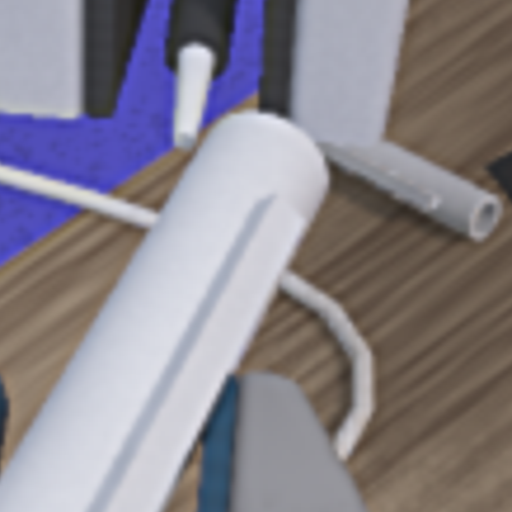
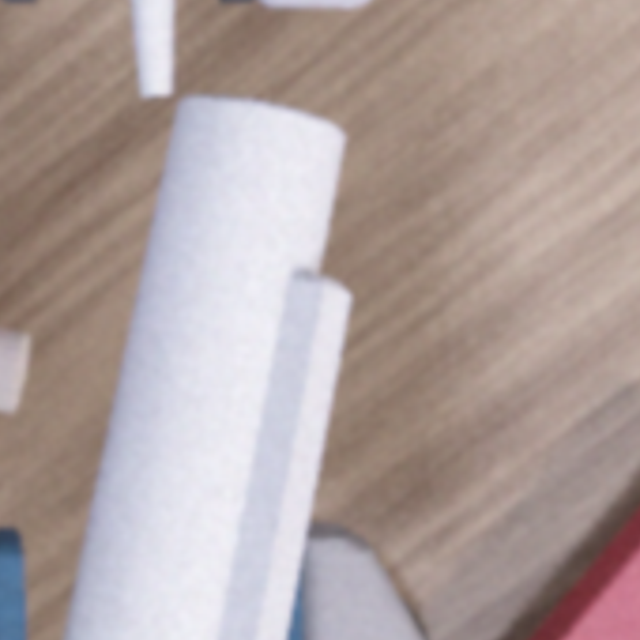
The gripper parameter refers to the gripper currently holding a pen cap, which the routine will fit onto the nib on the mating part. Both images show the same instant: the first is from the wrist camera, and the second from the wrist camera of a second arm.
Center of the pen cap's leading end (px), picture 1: (267, 163)
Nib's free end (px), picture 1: (184, 141)
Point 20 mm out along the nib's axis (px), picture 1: (157, 336)
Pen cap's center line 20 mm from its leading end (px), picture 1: (173, 332)
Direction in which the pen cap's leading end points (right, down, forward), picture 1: [0.26, -0.61, 0.74]
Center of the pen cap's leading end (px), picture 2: (261, 116)
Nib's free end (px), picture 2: (156, 94)
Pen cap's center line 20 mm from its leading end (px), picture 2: (196, 432)
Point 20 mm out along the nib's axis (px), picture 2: (170, 418)
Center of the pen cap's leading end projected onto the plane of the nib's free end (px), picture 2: (260, 91)
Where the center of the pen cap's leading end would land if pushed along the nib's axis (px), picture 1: (268, 149)
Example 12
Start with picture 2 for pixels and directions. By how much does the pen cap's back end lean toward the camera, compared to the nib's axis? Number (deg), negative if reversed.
9
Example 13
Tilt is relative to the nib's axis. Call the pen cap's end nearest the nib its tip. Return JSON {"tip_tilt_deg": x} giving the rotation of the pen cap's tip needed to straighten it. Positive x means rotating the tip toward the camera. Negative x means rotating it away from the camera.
{"tip_tilt_deg": 9}
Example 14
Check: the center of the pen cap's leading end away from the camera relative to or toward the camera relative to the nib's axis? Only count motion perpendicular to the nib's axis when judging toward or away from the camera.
Away
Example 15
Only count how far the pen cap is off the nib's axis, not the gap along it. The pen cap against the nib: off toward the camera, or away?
away
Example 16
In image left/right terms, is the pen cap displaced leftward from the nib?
No
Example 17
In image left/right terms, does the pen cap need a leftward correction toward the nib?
Yes
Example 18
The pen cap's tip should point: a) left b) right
a
